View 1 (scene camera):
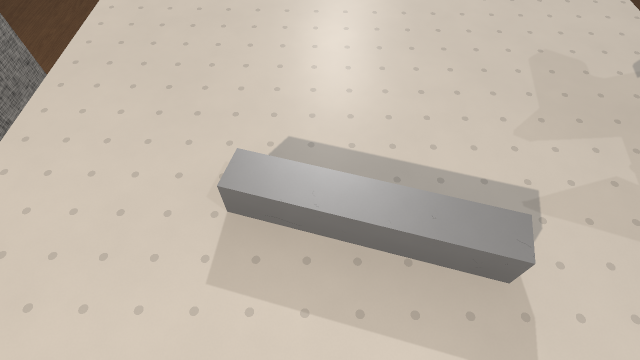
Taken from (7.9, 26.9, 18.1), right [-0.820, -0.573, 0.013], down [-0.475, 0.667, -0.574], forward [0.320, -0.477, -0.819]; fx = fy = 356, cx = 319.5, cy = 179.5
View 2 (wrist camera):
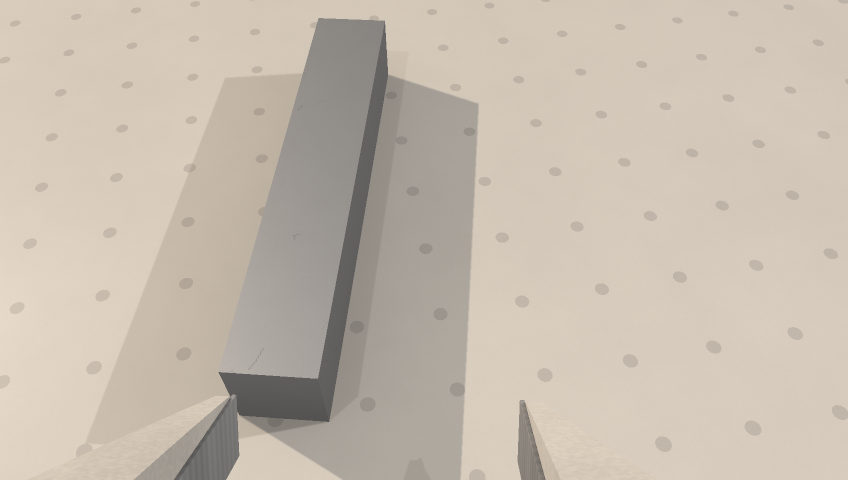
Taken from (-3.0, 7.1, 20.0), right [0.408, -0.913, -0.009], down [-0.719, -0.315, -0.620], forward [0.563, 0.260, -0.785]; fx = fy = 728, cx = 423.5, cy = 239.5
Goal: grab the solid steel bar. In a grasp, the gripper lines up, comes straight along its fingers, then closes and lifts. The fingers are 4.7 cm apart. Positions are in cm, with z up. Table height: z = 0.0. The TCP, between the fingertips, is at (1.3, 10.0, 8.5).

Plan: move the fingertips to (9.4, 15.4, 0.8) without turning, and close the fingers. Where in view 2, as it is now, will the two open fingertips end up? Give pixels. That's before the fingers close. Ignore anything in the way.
(282, 253) and (422, 255)

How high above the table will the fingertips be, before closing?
0.8 cm

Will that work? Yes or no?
No

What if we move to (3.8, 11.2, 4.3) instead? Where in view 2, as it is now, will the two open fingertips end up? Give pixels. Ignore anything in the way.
(291, 389) and (490, 392)
